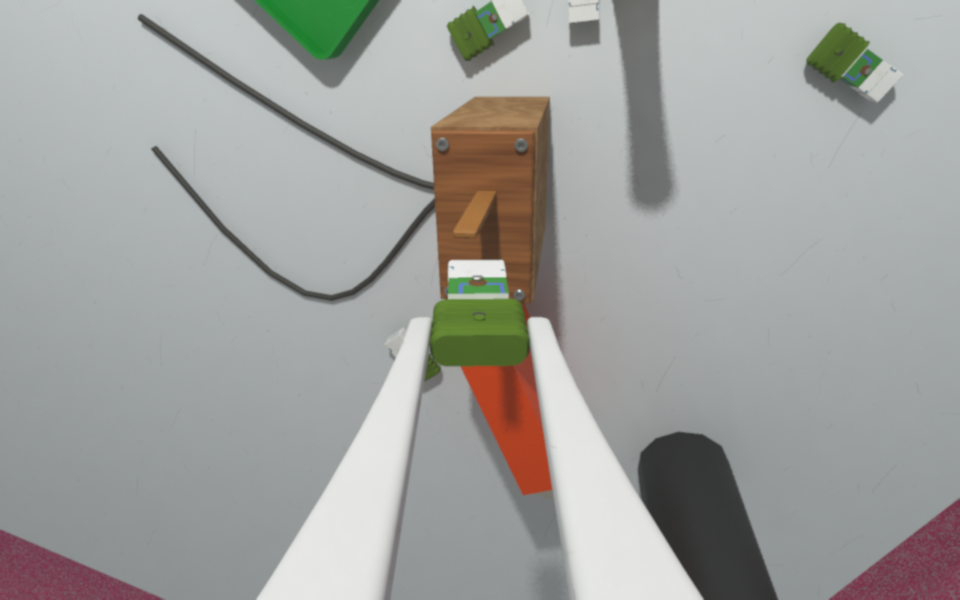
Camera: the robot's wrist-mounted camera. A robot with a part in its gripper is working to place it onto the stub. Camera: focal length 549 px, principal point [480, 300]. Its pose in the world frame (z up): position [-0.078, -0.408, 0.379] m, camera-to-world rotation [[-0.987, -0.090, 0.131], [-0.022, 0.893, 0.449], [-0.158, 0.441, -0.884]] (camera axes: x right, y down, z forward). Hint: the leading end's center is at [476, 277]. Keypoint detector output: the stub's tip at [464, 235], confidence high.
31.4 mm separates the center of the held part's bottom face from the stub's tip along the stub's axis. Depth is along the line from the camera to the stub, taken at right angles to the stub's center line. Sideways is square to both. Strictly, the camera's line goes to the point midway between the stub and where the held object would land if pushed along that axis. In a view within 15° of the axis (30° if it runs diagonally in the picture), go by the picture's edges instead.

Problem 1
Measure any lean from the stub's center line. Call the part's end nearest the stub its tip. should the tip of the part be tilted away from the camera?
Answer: no
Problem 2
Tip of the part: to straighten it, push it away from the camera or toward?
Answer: Toward
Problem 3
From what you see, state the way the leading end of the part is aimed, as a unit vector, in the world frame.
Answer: [0.18, 0.01, -0.98]
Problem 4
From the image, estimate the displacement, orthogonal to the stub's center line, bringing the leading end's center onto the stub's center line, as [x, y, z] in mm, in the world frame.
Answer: [9.8, -2.5, 0.0]
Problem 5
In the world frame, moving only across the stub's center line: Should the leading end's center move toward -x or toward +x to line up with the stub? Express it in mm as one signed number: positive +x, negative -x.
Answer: 9.8
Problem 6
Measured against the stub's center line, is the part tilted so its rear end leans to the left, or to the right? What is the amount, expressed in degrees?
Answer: 9 degrees right
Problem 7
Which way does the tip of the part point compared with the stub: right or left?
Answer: Left
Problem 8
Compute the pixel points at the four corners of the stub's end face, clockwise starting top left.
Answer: [453, 232], [475, 232], [475, 238], [454, 237]
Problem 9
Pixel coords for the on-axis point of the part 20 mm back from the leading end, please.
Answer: [477, 304]
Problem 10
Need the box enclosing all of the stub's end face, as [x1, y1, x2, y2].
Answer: [453, 232, 475, 238]
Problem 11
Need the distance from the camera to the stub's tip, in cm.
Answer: 20.9 cm
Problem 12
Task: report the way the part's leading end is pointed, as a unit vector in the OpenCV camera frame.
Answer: [-0.03, -0.44, 0.90]
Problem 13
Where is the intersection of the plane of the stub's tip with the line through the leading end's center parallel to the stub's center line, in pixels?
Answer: [490, 243]
